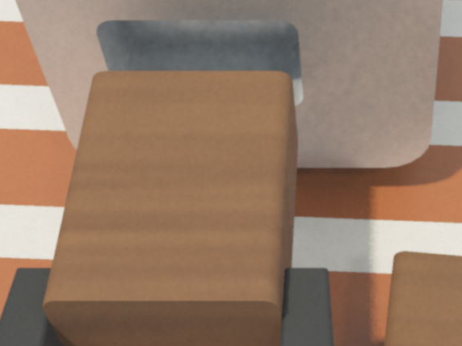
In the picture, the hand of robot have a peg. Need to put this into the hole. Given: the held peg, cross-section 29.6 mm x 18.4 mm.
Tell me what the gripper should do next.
It's lined up and straight, so slide it straight in.
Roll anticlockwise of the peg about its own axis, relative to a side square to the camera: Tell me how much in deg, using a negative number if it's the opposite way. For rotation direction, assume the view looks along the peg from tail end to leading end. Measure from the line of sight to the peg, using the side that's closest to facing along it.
12.7
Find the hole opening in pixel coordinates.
(203, 66)
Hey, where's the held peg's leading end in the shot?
(199, 112)
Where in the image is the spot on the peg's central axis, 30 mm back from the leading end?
(177, 279)
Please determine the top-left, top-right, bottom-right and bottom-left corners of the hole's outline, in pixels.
(92, 20), (297, 20), (304, 107), (119, 107)
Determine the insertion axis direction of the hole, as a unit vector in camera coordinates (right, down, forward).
[0.00, -0.82, 0.57]
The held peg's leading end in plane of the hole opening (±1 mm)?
No
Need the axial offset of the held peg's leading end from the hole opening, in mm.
9.5 mm
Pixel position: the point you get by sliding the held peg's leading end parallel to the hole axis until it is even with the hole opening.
(205, 67)
